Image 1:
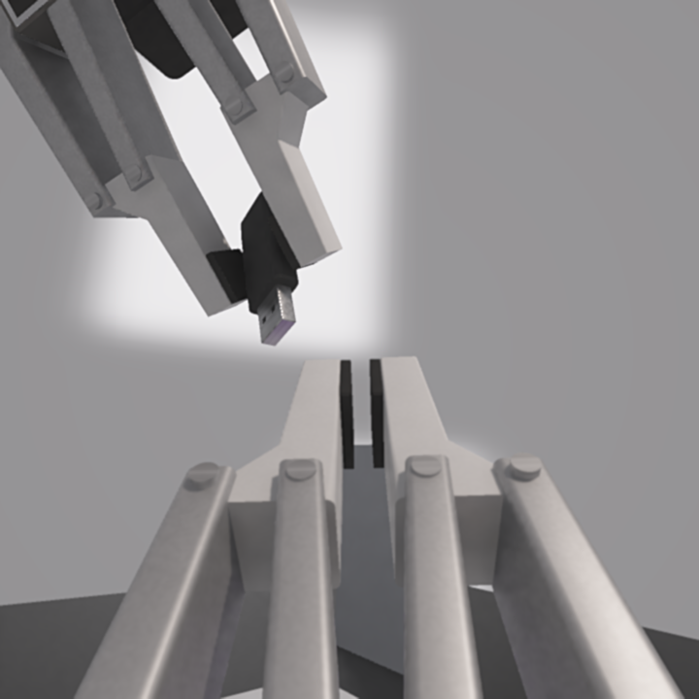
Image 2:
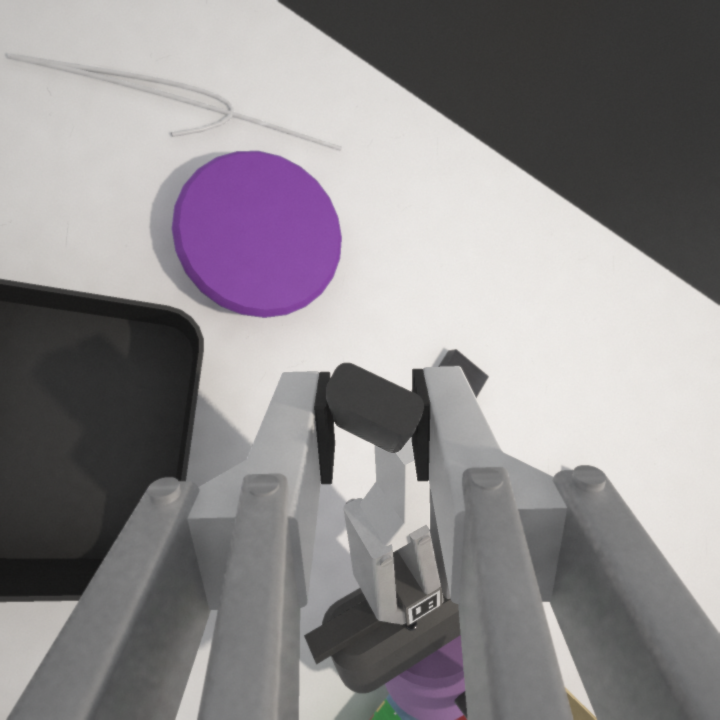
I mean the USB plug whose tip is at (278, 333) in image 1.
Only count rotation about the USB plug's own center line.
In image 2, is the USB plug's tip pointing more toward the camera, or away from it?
Away
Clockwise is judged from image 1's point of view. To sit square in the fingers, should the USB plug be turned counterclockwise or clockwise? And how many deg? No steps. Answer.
Clockwise, 27.8 degrees
